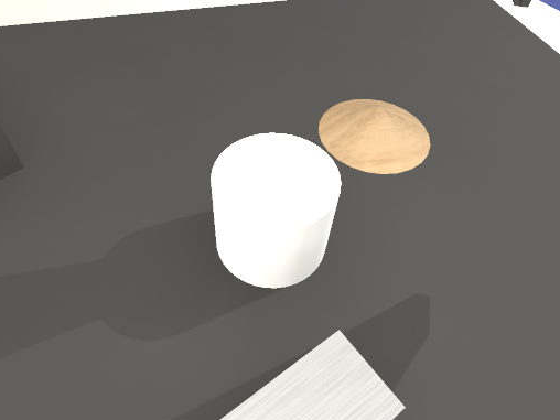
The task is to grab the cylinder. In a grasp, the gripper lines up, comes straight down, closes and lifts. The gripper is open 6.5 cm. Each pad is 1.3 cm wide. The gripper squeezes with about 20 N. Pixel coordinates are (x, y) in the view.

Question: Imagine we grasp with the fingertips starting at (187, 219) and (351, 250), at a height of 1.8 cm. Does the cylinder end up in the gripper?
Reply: Yes
